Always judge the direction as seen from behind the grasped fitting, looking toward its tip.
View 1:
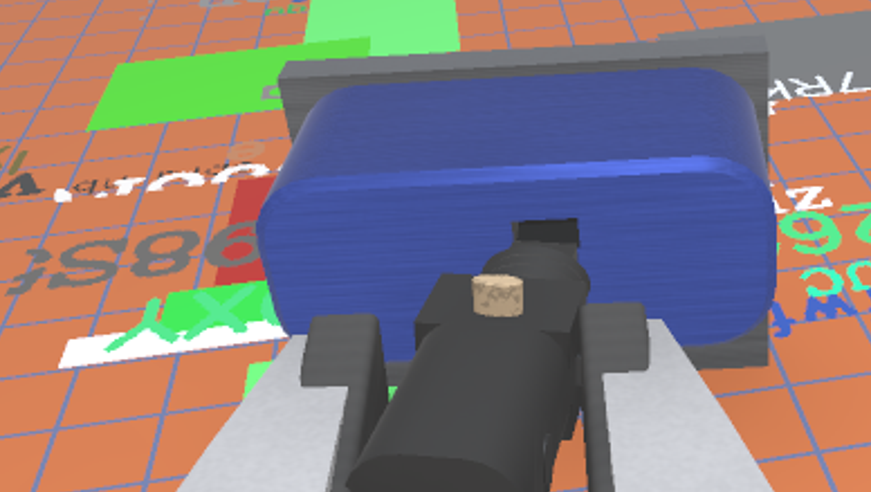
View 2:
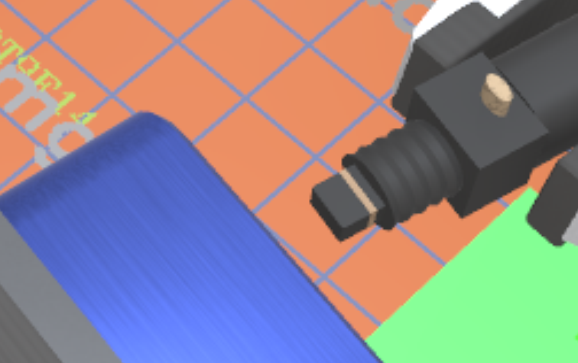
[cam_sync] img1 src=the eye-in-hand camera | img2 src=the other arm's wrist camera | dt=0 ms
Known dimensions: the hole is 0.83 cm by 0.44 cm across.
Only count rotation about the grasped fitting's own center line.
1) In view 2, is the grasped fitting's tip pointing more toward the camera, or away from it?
Toward
